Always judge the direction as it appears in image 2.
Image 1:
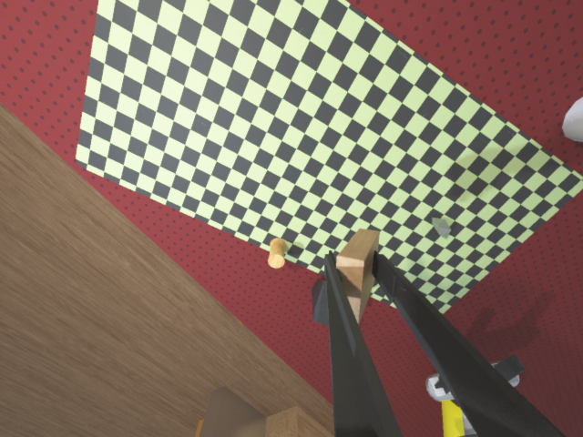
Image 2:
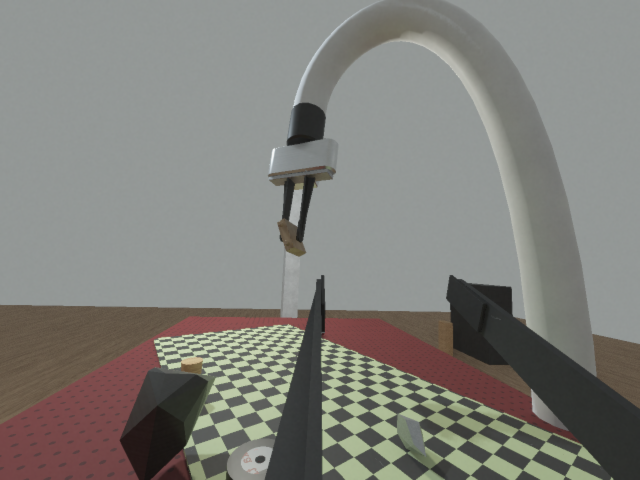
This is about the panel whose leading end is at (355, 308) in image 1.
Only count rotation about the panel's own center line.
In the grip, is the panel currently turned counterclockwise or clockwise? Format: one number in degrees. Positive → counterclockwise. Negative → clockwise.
28.3
